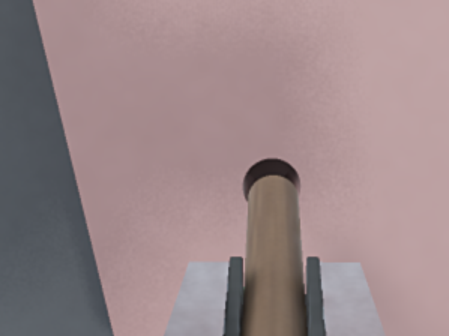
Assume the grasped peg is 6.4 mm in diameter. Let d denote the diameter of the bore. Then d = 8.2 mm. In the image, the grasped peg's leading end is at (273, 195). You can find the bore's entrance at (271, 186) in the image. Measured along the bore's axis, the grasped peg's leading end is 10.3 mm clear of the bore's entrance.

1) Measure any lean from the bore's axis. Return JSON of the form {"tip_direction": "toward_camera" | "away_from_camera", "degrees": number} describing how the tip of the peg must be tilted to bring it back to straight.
{"tip_direction": "away_from_camera", "degrees": 4.5}
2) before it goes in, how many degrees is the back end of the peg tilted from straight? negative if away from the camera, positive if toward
-4.5°
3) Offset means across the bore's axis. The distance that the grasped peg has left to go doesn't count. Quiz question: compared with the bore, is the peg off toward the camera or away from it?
Toward it
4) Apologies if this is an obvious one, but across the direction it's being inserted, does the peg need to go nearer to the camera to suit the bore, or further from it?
further
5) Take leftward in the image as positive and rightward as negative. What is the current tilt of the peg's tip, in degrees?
-2.7°
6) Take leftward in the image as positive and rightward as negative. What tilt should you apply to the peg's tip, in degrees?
2.7°
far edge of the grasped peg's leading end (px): (275, 212)
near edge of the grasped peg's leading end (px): (271, 179)
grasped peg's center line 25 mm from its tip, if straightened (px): (283, 291)
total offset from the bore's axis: 2.7 mm
